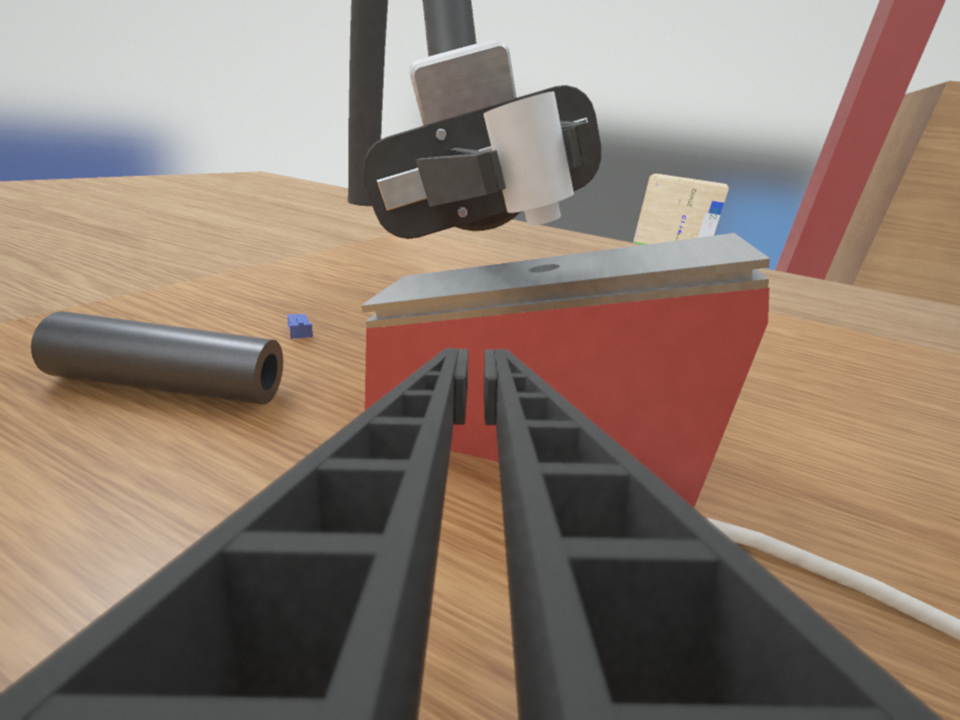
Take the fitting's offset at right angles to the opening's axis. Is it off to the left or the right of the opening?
right
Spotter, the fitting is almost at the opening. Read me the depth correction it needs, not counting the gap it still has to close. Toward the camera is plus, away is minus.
-11.5 mm
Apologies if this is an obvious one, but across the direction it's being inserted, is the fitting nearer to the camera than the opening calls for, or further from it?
nearer
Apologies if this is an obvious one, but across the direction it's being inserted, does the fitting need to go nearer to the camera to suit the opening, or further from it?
further
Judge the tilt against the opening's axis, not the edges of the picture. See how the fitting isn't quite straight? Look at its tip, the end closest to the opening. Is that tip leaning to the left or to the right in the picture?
Right
